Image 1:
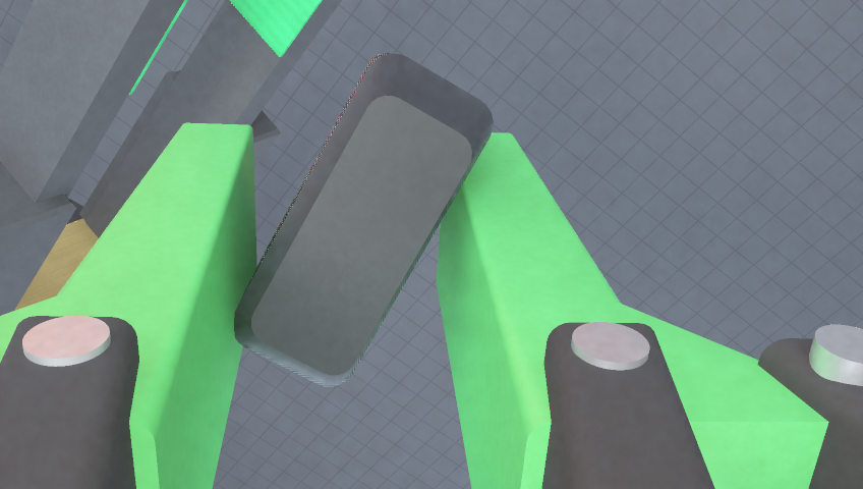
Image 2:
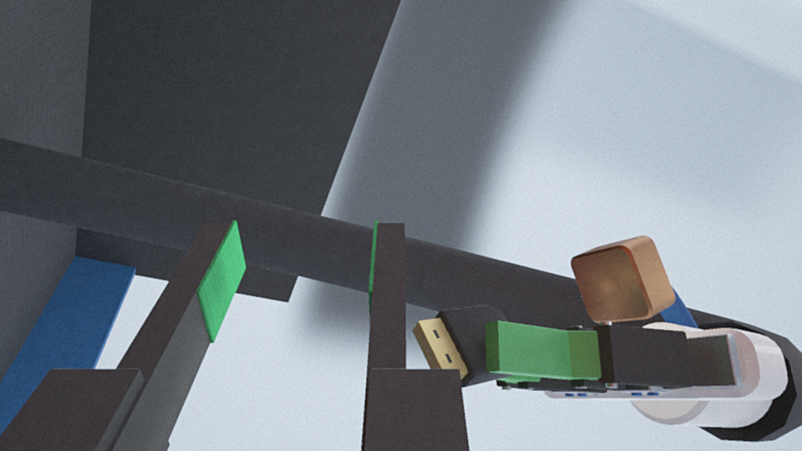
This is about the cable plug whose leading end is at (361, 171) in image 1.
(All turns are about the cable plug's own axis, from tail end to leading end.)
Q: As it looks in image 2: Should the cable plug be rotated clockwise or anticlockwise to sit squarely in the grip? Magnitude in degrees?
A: 27.7 deg clockwise
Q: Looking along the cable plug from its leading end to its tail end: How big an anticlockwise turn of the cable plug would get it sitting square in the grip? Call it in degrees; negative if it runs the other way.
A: -27.7
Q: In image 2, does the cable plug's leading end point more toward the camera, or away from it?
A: toward
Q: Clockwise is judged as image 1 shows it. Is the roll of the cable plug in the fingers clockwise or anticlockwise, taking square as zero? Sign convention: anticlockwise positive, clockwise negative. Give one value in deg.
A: -27.7
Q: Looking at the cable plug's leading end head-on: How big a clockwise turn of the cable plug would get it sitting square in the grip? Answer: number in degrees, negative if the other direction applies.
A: 27.7
